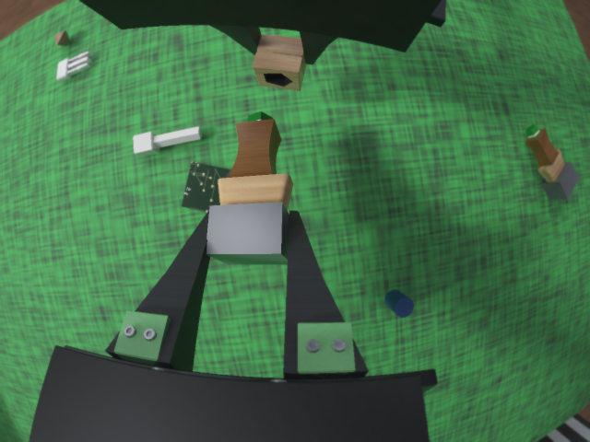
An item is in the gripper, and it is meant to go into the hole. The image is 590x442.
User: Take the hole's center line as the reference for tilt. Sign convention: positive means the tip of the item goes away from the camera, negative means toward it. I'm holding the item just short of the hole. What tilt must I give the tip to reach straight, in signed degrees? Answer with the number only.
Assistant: -19
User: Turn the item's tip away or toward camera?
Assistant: toward
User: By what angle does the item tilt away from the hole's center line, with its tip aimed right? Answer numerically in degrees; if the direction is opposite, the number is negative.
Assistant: -7
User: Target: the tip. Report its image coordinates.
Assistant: (260, 118)
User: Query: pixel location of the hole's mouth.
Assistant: (277, 79)
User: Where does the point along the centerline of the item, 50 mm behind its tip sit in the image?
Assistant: (254, 202)
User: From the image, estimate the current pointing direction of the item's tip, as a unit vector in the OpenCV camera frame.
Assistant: [0.01, -0.95, 0.30]
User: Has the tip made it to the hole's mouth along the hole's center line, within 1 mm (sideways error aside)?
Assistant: no
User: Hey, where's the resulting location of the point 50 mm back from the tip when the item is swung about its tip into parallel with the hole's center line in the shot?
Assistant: (241, 206)
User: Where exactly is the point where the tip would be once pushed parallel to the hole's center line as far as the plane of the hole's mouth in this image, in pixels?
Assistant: (270, 79)
